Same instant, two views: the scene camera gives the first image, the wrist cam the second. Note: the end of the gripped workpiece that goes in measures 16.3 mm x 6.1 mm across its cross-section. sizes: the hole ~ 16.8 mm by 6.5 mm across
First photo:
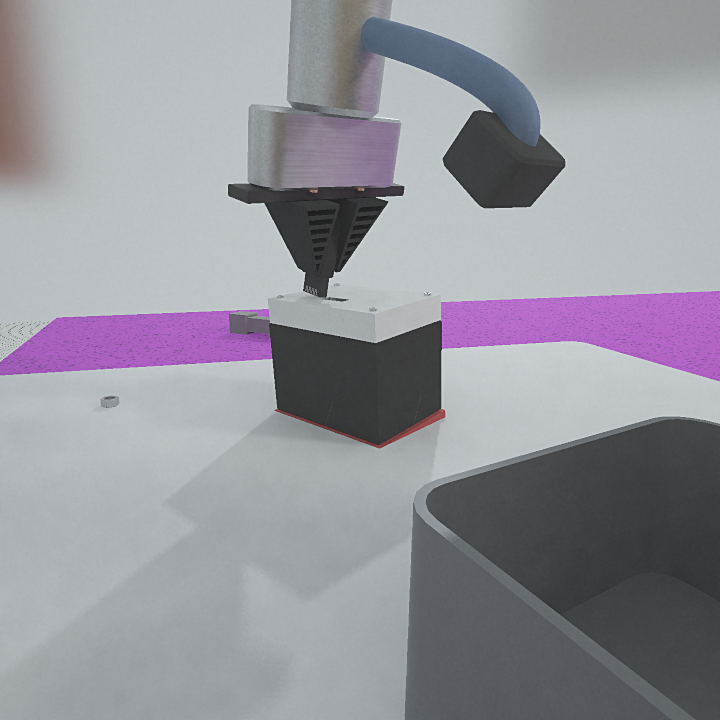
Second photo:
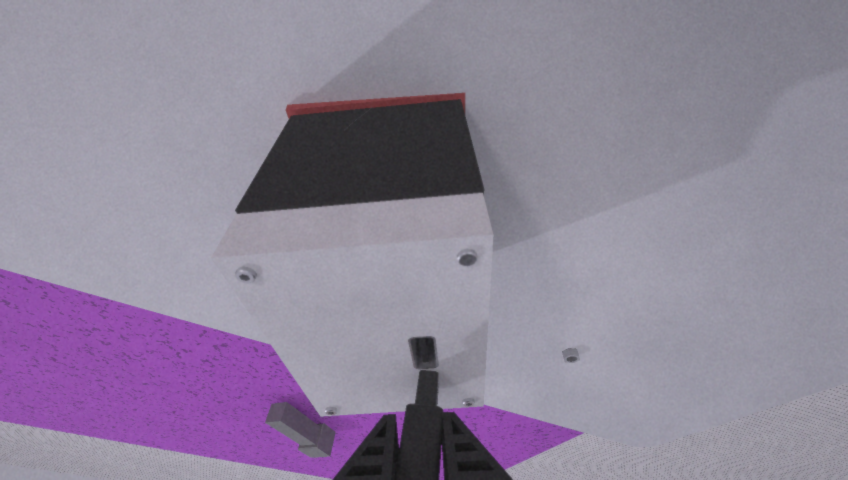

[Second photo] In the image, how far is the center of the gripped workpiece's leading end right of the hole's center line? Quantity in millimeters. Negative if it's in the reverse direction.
1.2
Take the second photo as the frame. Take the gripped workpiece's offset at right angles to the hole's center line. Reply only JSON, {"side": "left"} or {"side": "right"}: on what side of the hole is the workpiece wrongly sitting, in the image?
{"side": "right"}
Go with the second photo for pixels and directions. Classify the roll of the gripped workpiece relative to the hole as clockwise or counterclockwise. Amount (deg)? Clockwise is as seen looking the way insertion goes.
Clockwise, 4 deg
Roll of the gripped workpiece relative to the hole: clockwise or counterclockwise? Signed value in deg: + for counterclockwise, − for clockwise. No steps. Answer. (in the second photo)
-4
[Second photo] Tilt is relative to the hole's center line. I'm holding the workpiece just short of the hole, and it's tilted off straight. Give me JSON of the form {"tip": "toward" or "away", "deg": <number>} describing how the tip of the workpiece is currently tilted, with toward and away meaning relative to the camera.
{"tip": "away", "deg": 9}
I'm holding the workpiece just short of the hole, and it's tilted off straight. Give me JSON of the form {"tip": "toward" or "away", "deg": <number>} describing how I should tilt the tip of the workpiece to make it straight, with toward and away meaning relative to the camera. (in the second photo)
{"tip": "toward", "deg": 9}
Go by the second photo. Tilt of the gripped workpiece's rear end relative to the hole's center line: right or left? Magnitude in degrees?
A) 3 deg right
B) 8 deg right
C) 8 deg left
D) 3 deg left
C
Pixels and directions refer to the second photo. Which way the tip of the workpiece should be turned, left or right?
It should be turned to the left.
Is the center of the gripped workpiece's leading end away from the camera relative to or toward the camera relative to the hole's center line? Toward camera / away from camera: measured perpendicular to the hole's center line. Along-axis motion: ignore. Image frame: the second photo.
Away
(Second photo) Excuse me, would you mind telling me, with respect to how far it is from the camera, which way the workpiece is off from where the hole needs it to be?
Too far from the camera
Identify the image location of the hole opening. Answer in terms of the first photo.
(335, 299)
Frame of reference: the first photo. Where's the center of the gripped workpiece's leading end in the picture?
(314, 294)
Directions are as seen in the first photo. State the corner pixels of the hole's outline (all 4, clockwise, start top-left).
(321, 298), (329, 297), (350, 299), (342, 301)
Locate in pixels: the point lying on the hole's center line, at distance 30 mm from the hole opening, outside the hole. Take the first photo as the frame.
(332, 246)
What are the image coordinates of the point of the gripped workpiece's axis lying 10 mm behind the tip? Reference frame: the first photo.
(316, 277)
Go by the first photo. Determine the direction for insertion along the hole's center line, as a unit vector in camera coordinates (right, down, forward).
[0.04, 0.95, 0.30]
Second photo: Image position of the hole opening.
(424, 353)
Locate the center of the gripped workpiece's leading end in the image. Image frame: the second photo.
(429, 385)
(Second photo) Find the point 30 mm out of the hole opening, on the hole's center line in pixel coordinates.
(427, 471)
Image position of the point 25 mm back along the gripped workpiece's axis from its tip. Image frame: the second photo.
(419, 470)
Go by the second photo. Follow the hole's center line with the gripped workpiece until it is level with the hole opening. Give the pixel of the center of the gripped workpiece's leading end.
(428, 381)
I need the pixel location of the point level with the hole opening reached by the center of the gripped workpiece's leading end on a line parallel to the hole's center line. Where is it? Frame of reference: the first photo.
(314, 296)
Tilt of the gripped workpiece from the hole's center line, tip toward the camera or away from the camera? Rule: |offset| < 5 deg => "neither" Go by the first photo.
neither
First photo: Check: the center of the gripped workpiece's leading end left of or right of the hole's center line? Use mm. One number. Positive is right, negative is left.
-12.0
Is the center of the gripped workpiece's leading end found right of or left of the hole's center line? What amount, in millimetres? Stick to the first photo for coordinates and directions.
Left, 12.0 mm
